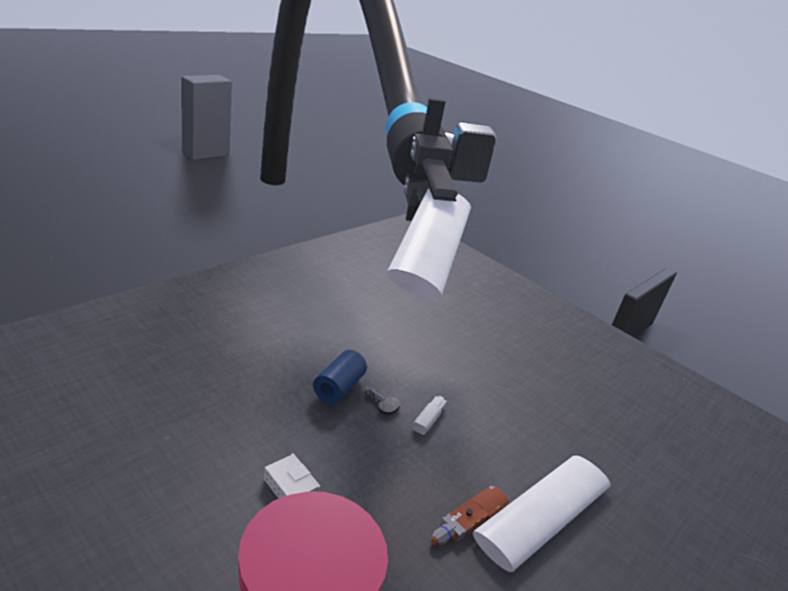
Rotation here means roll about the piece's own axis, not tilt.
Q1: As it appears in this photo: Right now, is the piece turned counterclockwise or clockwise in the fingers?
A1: Clockwise

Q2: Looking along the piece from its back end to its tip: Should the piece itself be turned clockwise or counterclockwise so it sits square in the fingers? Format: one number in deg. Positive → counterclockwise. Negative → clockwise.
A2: -12

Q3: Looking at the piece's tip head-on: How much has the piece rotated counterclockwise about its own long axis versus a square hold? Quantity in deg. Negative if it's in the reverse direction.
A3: -12

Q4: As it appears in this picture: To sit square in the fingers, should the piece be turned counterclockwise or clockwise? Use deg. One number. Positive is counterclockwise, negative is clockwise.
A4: 12
